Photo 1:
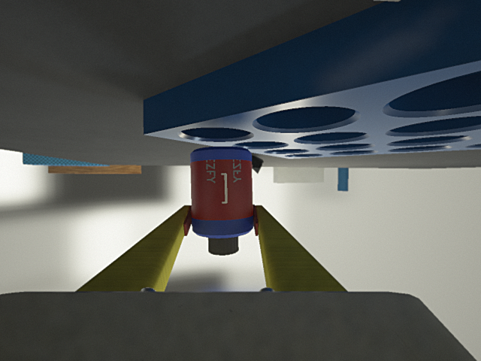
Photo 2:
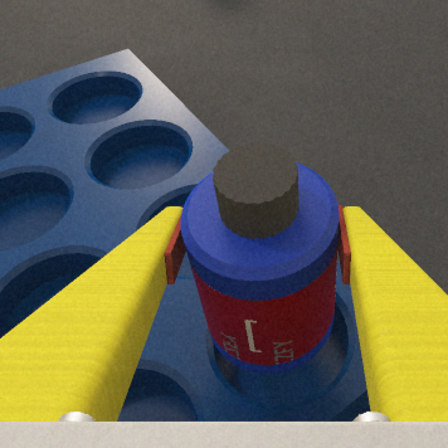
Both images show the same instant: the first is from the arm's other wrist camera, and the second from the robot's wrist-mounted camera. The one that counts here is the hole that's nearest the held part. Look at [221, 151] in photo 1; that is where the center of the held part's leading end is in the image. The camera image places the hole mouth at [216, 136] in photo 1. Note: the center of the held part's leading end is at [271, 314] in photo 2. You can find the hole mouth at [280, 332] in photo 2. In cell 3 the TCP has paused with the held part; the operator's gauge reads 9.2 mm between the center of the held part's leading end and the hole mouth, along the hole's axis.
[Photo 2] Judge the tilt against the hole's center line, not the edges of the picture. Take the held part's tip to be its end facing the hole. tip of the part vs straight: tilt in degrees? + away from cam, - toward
+2.1°
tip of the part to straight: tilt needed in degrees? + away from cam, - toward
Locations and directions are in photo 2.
-2.1°
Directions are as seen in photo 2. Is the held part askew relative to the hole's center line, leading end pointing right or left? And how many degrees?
1.7 degrees right
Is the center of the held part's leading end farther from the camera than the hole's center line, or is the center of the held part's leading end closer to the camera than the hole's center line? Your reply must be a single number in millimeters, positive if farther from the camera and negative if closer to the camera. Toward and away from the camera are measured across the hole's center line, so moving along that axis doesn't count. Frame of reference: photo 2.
+0.9
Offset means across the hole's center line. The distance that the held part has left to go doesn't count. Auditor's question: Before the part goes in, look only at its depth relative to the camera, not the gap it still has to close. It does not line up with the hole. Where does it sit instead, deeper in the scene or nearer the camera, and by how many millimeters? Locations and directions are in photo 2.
Deeper in the scene, 0.9 mm
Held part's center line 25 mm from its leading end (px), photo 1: [222, 191]
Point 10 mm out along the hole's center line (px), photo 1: [216, 152]
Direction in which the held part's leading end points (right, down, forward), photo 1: [-0.03, -1.00, 0.01]
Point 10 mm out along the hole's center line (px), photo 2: [280, 314]
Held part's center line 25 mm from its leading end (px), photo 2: [266, 266]
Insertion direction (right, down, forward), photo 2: [0.00, 0.76, 0.65]
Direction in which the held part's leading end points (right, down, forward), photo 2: [0.03, 0.73, 0.68]
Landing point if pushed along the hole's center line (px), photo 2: [272, 330]
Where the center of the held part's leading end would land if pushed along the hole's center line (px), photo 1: [221, 136]
